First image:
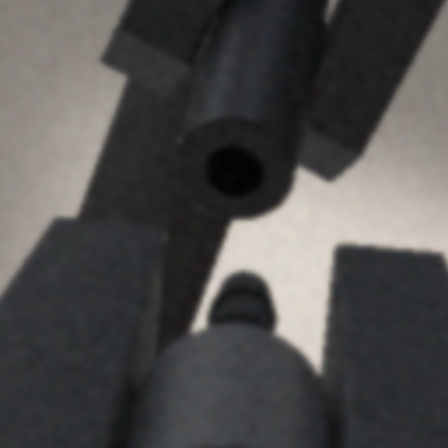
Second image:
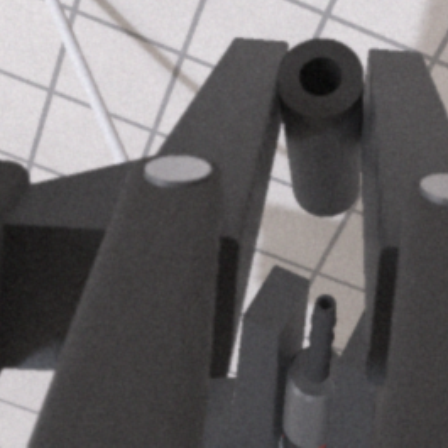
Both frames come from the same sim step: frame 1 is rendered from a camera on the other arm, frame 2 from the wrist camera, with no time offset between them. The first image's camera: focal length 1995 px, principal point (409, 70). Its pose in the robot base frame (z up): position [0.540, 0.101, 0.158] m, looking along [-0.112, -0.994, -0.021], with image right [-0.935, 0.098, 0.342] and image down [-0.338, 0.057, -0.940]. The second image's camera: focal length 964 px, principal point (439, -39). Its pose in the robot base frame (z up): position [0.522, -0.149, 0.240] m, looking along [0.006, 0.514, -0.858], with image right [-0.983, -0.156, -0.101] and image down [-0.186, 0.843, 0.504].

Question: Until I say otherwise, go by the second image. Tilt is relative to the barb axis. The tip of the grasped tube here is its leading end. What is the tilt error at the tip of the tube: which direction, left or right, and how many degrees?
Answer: Right, 3.0°

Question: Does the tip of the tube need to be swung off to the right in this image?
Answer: No.

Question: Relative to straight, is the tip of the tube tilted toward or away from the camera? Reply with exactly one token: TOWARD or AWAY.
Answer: AWAY

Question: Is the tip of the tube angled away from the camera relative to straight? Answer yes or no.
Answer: yes

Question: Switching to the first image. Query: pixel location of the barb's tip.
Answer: (244, 296)

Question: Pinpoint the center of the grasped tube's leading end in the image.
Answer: (234, 171)

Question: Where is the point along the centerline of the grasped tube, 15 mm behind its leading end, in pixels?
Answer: (257, 78)

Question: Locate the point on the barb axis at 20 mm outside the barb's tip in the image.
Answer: (252, 215)

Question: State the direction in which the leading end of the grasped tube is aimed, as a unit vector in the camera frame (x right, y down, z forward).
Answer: [-0.05, 0.48, -0.88]

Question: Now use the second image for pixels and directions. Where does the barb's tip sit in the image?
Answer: (325, 303)

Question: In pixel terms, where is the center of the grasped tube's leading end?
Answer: (326, 184)

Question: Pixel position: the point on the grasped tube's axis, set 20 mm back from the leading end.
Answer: (323, 128)

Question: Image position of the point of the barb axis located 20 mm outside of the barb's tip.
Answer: (335, 227)

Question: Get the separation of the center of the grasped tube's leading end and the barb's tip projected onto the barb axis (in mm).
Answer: 29.8

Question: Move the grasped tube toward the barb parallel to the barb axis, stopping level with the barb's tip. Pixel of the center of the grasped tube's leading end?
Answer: (313, 303)

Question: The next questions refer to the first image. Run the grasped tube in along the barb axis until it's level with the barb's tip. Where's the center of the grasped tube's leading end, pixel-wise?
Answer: (218, 282)
